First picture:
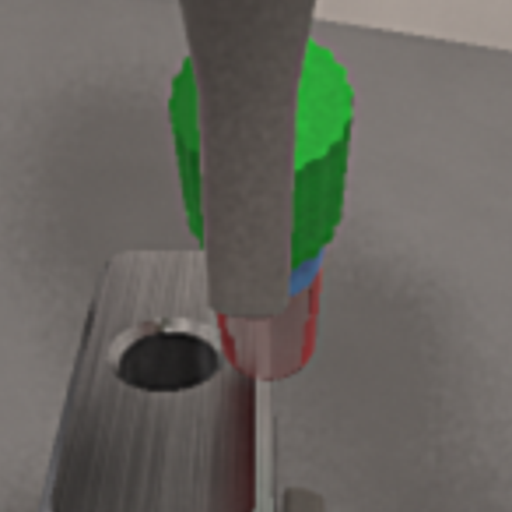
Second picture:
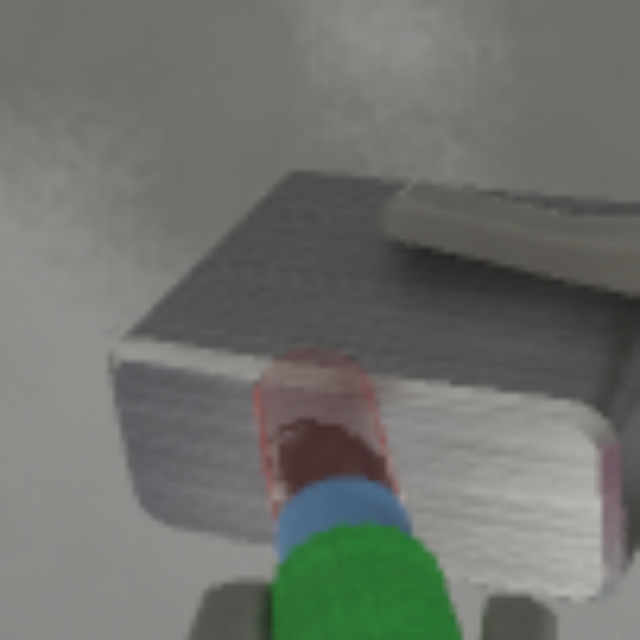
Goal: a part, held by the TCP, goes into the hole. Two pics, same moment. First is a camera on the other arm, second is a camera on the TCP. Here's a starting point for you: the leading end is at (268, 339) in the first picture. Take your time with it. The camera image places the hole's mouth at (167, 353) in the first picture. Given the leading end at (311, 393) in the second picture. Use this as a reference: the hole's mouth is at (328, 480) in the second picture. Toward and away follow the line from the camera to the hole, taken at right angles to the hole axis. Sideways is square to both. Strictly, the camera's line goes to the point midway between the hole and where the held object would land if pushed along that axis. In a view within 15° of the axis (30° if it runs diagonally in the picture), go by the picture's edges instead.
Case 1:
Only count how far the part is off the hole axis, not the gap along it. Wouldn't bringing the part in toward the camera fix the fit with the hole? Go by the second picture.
No

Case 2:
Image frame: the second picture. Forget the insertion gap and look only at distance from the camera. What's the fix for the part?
Move it away from the camera.

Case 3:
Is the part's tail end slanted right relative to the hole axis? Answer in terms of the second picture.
yes

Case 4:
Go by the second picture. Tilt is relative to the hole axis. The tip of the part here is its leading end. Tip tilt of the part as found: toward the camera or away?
As found, the tip is tilted 19° away from the camera.

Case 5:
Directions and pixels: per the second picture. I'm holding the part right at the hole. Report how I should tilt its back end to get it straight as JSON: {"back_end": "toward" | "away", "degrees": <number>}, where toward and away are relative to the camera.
{"back_end": "away", "degrees": 19}
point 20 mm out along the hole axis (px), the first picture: (151, 174)
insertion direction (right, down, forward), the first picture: [-0.02, 0.92, 0.40]
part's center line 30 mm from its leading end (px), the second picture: (365, 632)
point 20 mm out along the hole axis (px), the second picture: (224, 629)
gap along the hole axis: 2.2 mm
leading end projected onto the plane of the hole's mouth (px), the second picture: (322, 378)
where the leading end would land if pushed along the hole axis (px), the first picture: (268, 357)

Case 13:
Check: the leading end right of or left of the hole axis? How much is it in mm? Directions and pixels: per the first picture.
right, 10.0 mm

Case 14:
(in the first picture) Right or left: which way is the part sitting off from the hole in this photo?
right

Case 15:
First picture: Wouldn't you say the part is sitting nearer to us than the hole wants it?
Yes
